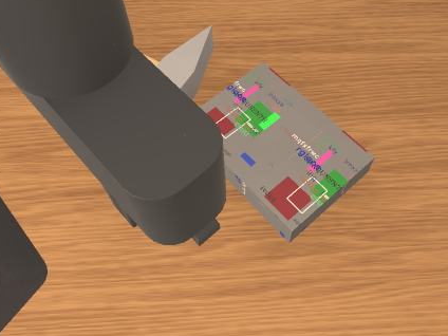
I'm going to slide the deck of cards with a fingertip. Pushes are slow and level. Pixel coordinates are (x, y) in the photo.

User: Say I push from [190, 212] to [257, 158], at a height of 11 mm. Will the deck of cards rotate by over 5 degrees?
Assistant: No.
